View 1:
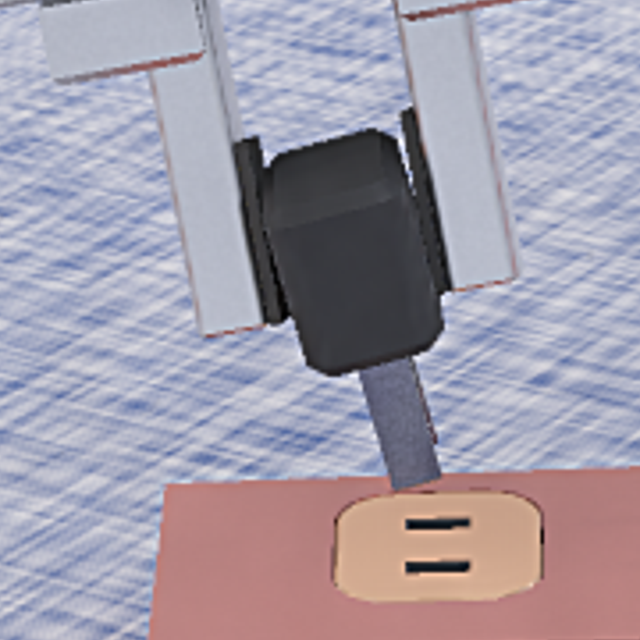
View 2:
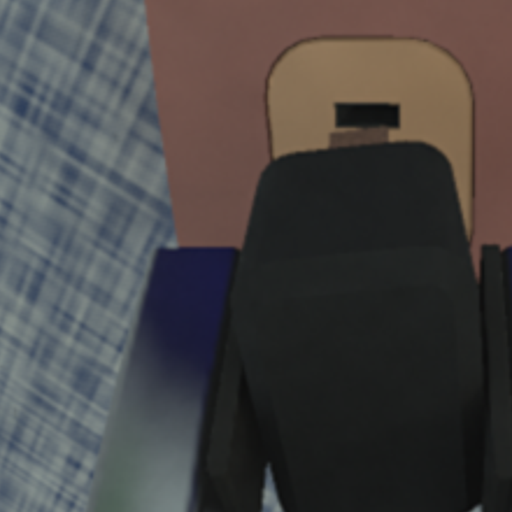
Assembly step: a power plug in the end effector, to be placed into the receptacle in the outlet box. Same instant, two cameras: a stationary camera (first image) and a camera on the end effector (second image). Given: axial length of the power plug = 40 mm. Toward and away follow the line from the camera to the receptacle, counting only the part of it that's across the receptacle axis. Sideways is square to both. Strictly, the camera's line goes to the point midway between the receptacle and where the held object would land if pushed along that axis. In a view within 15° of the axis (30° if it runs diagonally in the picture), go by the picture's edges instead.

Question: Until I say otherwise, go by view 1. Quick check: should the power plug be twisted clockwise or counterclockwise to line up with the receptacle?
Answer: clockwise
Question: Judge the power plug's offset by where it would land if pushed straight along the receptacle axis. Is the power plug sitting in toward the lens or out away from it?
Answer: in
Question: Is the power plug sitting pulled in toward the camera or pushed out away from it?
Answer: Pulled in toward the camera, 2 mm.
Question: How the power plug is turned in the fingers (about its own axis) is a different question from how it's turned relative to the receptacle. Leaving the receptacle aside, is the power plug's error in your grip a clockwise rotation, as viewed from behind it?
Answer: No
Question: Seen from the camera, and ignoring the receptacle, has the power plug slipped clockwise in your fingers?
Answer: No
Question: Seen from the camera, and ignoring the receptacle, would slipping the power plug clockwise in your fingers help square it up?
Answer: Yes
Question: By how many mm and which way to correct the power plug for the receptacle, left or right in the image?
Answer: 2 mm right
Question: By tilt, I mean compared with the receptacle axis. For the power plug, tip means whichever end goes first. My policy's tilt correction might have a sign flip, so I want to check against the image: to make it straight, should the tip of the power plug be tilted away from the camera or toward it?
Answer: The tip should be tilted away from the camera.
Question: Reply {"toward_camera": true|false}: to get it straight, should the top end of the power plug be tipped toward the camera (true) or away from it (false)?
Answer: {"toward_camera": true}
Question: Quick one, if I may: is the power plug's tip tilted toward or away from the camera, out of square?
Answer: Toward
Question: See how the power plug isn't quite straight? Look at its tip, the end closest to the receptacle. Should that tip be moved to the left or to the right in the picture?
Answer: Left
